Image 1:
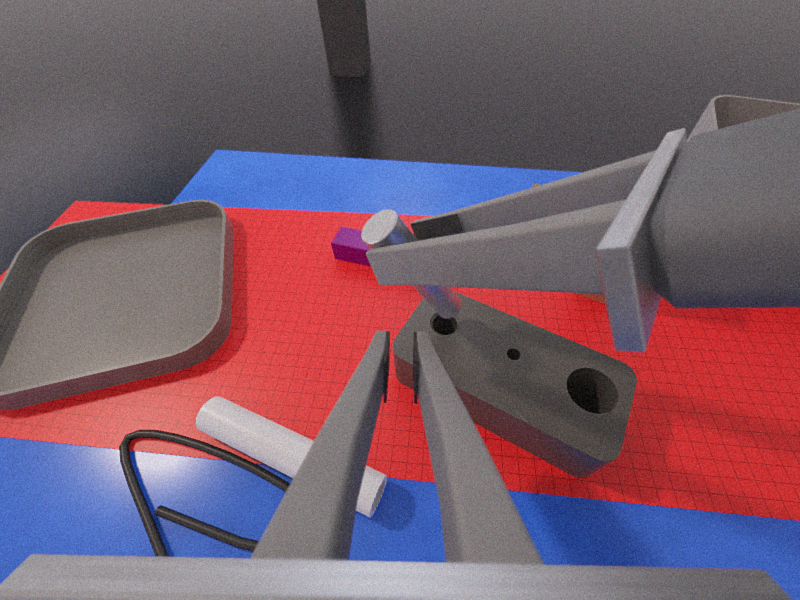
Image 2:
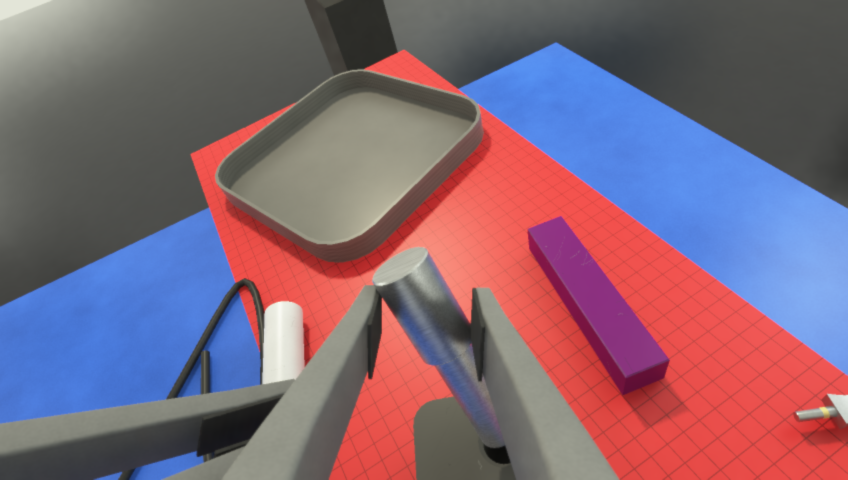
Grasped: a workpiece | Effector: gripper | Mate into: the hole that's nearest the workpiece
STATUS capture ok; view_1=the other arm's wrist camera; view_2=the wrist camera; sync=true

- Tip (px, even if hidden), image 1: (450, 308)
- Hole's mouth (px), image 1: (445, 322)
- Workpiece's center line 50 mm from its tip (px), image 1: (406, 257)
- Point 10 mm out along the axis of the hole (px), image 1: (446, 313)
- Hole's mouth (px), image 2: (502, 441)
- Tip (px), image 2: (501, 432)
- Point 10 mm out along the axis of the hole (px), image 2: (500, 432)
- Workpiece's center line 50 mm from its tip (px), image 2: (436, 325)
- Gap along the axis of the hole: 15.9 mm
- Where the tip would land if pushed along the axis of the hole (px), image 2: (506, 447)
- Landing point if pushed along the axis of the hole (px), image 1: (449, 323)
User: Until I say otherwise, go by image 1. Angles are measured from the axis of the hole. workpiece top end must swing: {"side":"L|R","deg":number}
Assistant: {"side":"R","deg":29}
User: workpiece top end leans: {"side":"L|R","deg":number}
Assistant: {"side":"L","deg":29}
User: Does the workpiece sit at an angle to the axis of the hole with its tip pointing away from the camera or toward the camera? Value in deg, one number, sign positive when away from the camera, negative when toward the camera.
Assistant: 6
